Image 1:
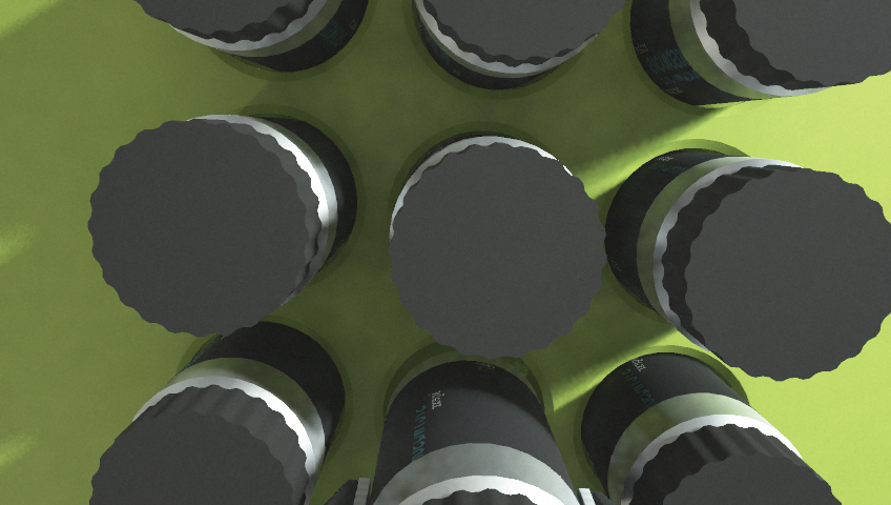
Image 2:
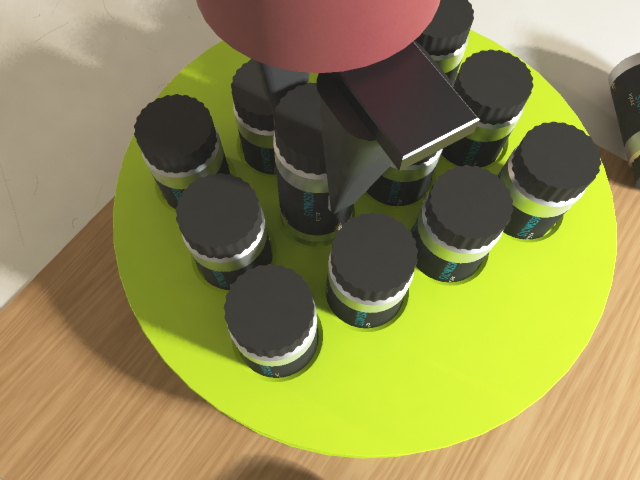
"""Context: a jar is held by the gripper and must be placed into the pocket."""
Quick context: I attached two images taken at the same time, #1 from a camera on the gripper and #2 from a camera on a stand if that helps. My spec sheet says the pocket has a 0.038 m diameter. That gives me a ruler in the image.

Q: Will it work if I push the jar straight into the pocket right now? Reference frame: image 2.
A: Yes. It's lined up and straight, so guide it straight in.
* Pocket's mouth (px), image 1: [463, 416]
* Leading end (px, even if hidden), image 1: [463, 423]
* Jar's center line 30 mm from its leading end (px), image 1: [469, 485]
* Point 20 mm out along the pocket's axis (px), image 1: [466, 455]
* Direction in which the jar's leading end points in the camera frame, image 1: [-0.01, -0.16, 0.99]
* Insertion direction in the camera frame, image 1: [0.00, -0.17, 0.99]
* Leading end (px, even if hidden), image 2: [316, 210]
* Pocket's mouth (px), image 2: [317, 211]
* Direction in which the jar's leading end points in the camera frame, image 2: [-0.02, 0.40, 0.92]
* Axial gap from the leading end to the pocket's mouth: 2.1 mm
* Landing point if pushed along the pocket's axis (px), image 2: [316, 212]
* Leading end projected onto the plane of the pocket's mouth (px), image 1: [463, 419]
